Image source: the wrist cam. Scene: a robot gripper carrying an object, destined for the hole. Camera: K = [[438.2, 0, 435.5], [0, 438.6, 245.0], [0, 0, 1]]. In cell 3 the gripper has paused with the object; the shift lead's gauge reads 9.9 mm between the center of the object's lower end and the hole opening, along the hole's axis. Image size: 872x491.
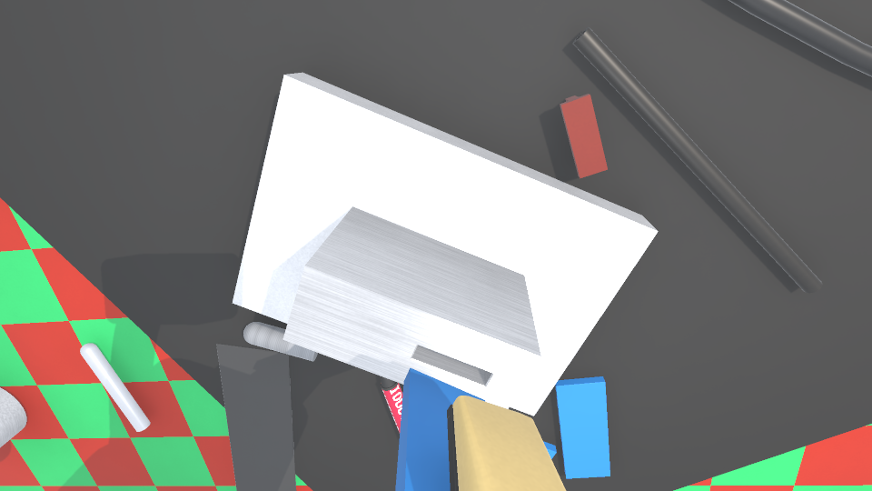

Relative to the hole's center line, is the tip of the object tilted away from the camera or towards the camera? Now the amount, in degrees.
Away, 20.4 degrees
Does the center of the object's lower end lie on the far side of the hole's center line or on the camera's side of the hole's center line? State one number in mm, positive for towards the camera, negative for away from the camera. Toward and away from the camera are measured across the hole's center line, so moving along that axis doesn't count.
0.4
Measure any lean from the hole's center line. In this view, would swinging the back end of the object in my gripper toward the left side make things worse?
No
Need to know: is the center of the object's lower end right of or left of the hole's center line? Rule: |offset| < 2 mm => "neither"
neither
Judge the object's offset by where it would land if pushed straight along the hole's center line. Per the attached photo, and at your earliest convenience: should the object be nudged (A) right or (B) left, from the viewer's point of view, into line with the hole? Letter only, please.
A
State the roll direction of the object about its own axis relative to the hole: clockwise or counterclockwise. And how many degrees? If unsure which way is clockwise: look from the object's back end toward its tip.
Clockwise, 2.6 degrees
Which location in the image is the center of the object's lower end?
[444, 390]
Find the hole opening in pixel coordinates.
[451, 366]
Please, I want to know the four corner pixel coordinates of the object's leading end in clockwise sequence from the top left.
[410, 367], [484, 399], [478, 413], [403, 380]
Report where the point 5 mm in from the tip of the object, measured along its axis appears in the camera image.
[446, 398]
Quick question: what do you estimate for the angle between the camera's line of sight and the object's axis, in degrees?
22.5 degrees
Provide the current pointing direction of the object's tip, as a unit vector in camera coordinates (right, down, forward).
[-0.04, -0.07, 1.00]
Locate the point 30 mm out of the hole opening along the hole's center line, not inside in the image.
[444, 460]
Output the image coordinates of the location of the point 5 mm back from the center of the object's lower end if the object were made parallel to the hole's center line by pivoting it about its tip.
[443, 405]
